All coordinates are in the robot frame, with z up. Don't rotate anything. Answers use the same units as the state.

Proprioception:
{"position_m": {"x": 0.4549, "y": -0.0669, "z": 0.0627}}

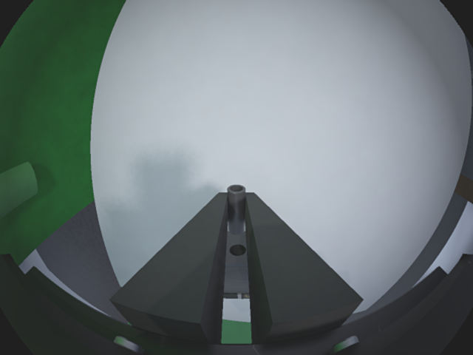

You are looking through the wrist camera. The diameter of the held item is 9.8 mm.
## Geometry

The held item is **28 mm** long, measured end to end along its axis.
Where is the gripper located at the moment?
{"x": 0.4549, "y": -0.0669, "z": 0.0627}
